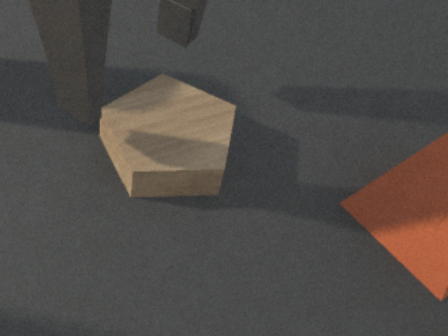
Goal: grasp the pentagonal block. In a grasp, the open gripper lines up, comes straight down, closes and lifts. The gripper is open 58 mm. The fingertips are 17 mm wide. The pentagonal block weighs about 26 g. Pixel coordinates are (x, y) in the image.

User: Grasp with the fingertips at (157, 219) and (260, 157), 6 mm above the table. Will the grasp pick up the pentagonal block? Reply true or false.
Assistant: false
